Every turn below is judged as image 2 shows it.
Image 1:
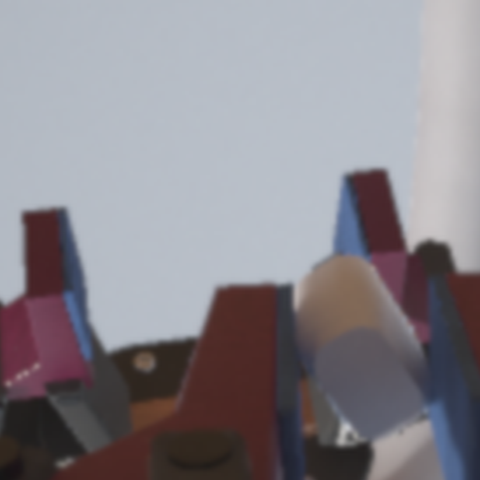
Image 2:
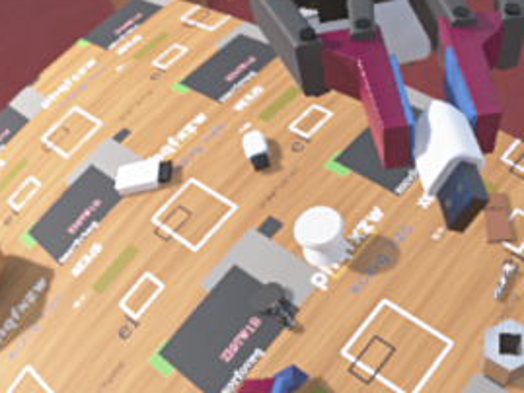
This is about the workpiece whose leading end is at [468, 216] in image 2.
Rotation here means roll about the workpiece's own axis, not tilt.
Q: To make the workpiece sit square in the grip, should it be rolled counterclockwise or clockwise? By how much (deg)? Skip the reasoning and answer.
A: 29.8 degrees counterclockwise
